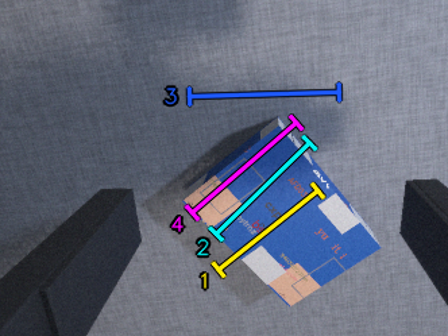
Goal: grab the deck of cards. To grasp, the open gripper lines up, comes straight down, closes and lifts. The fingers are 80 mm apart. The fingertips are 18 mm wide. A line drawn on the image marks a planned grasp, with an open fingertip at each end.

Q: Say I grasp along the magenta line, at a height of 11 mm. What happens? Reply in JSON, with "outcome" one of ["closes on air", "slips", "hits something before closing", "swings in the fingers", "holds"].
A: {"outcome": "holds"}
